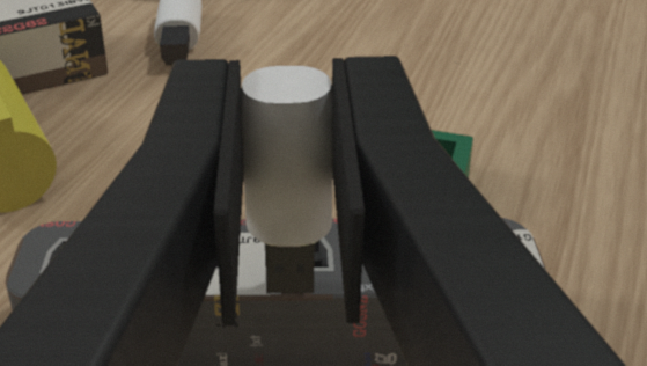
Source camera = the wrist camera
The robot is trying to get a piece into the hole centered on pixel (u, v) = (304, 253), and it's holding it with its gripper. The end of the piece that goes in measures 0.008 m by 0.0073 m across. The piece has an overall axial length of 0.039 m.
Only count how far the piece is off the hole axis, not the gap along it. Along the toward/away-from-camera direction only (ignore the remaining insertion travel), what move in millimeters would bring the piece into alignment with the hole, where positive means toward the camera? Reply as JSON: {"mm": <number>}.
{"mm": -10.2}

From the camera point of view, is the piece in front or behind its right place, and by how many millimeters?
In front, 10.2 mm

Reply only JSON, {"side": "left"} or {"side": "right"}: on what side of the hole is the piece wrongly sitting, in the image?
{"side": "left"}

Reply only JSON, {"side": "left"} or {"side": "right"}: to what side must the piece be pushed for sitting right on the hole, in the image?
{"side": "right"}

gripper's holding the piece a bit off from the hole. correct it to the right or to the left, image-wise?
to the right
